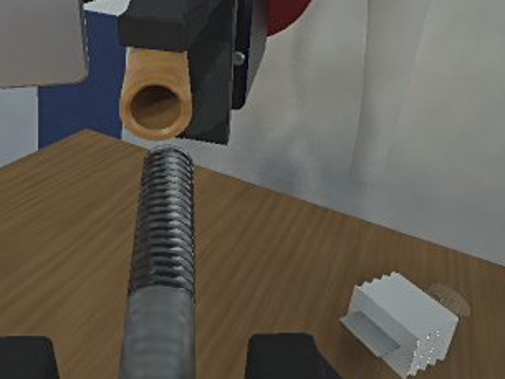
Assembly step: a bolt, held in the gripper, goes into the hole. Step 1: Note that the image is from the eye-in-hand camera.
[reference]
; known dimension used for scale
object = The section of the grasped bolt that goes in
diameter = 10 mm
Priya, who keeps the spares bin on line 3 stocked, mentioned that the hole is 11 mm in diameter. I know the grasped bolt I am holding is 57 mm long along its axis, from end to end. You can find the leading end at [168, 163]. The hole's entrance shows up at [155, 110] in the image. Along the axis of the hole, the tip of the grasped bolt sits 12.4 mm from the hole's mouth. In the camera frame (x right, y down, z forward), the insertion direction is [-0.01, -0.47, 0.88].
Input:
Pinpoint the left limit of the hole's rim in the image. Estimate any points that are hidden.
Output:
[129, 109]
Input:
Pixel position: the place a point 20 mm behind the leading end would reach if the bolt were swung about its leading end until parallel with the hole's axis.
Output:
[168, 238]
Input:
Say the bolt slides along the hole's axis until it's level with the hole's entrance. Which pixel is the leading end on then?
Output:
[168, 129]
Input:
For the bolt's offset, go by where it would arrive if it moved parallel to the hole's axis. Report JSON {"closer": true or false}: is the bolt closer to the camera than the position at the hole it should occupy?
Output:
{"closer": false}
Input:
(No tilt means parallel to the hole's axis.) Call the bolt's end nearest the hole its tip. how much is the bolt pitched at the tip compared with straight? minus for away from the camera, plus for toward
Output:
+7°
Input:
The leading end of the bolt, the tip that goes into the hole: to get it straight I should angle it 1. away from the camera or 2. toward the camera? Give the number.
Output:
1
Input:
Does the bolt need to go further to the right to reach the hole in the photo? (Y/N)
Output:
N
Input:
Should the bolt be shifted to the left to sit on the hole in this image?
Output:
Yes
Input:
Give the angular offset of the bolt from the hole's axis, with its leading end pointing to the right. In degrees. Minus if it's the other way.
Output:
+2
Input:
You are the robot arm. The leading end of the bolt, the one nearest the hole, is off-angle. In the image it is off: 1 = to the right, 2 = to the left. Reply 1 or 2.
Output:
1
